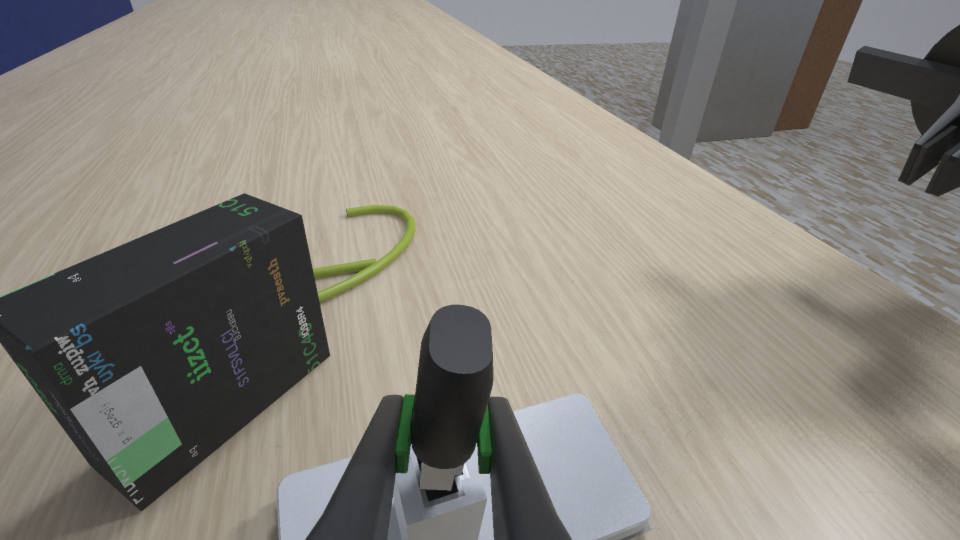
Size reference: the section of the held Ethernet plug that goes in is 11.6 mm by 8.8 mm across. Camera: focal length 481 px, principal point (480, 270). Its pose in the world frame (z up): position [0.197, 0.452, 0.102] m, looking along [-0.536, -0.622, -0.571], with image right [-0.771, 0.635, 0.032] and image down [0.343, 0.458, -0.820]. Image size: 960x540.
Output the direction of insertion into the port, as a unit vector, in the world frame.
[-0.05, -0.14, -0.99]
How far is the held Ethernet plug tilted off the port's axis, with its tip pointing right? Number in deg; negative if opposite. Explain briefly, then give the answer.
Tip at (436, 464)
30 mm back along its center line: (452, 380)
If it were straight, that would be at (439, 386)
The difference has a component of 12.5 px right
At about 5.6 px/mm, that's 12.5 / 5.6 = 2.2 mm
Its tail end leans asin(2.2 / 30) = 4° that way, so its tip points left
Answer: -4
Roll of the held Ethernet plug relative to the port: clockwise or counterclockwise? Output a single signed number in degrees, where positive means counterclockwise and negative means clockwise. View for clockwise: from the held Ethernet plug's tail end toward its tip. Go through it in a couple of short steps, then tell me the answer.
Across its tip, its midline runs from (416, 462) to (456, 465)
Matched to the port, that would run from (416, 469) to (455, 459)
So it's rolled about 18° clockwise
Answer: -18
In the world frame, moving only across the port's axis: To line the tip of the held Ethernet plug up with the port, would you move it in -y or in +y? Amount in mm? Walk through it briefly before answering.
Move right ≈ 0.0 mm, along [-0.79, 0.61, -0.05]
Move away from the camera ≈ -0.1 mm, along [-0.61, -0.78, 0.14]
y: 0.0 × 0.61 + -0.1 × -0.78 = 0.1 mm
Answer: +y, 0.1 mm
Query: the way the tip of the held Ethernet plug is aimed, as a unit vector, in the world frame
[0.04, -0.14, -0.99]
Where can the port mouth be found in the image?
(436, 471)
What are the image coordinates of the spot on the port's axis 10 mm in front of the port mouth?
(437, 449)
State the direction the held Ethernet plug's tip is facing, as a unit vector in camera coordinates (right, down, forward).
[-0.16, 0.76, 0.63]
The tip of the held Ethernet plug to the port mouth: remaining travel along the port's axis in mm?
3.2 mm
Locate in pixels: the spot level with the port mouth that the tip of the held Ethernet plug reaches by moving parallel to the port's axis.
(436, 470)
